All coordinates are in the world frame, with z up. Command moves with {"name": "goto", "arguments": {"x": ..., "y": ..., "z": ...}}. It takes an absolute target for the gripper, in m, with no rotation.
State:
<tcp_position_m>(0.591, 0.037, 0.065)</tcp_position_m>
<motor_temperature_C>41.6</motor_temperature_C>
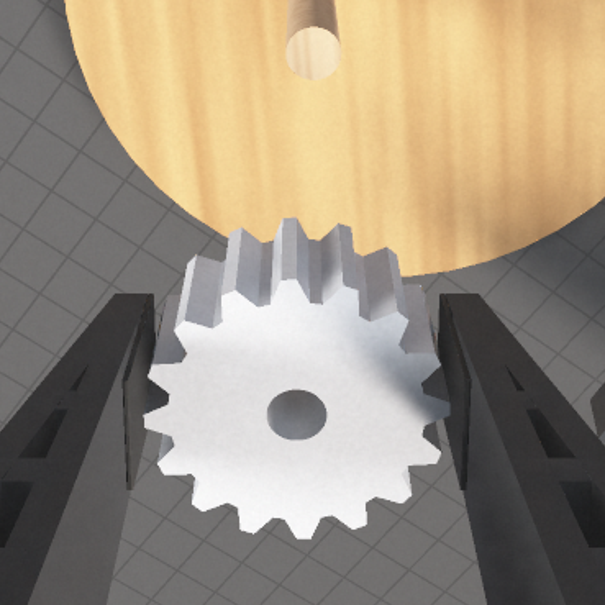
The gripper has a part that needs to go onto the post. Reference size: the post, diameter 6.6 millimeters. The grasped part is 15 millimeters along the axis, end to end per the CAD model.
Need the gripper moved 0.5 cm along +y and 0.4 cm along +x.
{"name": "goto", "arguments": {"x": 0.595, "y": 0.042, "z": 0.065}}
